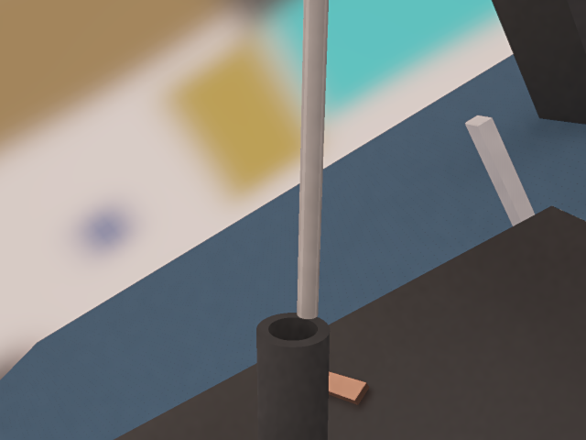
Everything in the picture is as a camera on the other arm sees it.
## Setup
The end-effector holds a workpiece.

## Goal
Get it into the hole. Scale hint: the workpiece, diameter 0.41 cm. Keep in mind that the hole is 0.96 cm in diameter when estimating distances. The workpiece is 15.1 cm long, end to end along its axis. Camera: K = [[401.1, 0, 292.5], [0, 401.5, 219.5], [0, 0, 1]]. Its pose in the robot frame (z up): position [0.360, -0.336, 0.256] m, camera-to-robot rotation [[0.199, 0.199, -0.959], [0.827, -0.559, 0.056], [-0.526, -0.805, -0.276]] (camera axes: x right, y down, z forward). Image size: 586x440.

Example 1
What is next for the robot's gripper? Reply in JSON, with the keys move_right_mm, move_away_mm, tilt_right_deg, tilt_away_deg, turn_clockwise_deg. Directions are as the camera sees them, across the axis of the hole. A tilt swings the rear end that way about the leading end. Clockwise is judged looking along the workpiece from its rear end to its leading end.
{"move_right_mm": -2.8, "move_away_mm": -0.4, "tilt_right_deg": -1, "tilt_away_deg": 2, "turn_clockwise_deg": 0}

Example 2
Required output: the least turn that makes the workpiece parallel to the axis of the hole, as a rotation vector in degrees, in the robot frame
[1, -2, 1]

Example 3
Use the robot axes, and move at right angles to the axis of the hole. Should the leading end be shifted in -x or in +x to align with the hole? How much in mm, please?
-x, 0.2 mm

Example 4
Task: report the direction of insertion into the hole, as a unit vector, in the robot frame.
[0.00, -0.54, -0.84]
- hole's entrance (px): (293, 328)
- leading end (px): (307, 314)
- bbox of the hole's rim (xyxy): [268, 317, 317, 340]
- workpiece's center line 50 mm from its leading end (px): (315, 35)
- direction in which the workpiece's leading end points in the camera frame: [-0.02, 0.97, 0.24]
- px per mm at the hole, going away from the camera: 2.4
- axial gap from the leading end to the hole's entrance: 2.8 mm
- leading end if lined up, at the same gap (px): (293, 314)
